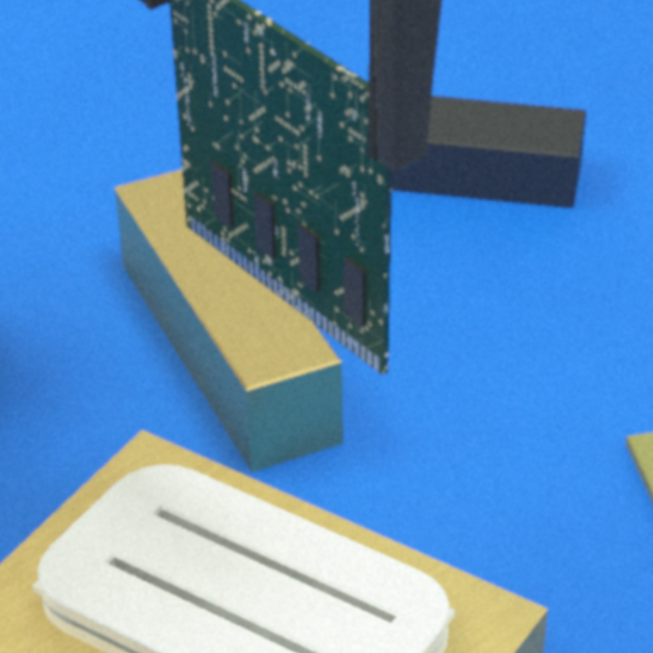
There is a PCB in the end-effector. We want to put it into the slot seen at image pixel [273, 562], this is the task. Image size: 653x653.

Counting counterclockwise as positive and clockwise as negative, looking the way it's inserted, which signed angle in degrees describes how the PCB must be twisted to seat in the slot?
17°

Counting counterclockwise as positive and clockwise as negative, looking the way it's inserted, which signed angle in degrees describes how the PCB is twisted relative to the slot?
-17°

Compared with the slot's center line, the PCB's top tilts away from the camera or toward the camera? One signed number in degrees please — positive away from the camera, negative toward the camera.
0

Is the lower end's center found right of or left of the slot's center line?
Right

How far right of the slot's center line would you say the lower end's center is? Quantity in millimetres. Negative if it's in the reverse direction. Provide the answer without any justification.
+5

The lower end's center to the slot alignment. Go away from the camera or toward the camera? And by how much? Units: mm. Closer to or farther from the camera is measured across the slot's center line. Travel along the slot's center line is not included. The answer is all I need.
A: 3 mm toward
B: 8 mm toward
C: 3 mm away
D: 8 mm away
B

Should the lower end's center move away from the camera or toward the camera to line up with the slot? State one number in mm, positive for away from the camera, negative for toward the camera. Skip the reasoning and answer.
-8

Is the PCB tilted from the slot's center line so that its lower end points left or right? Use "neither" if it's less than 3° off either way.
neither
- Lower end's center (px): [283, 297]
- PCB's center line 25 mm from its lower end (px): [280, 197]
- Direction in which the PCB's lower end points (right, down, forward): [-0.01, 0.69, 0.73]
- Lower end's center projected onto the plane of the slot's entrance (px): [293, 537]
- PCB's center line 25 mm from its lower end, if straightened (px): [278, 197]
